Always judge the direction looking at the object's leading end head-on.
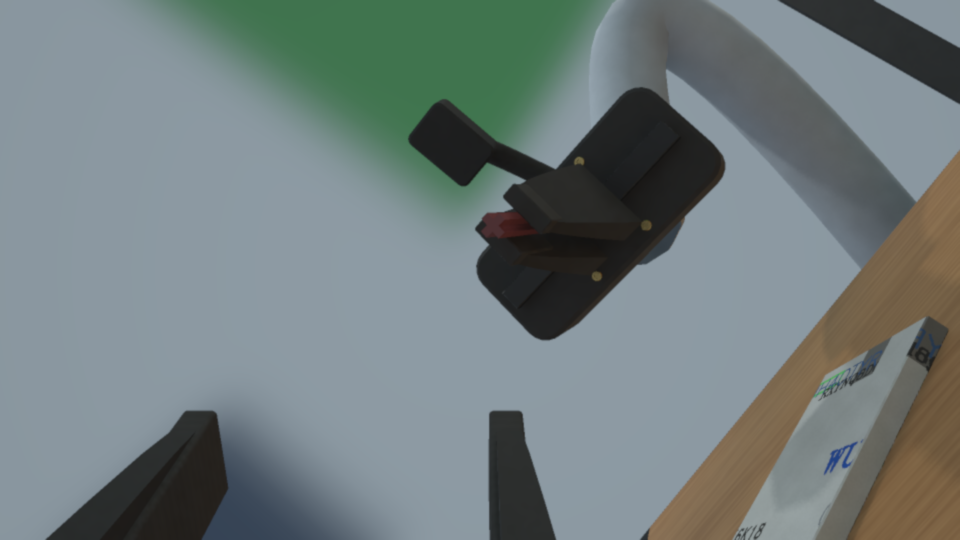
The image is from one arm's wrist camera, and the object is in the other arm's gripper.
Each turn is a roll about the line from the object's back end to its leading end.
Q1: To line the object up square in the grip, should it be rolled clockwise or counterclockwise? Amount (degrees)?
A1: 4° counterclockwise
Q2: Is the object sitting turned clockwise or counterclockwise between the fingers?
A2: Clockwise
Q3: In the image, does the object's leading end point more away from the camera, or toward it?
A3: Toward
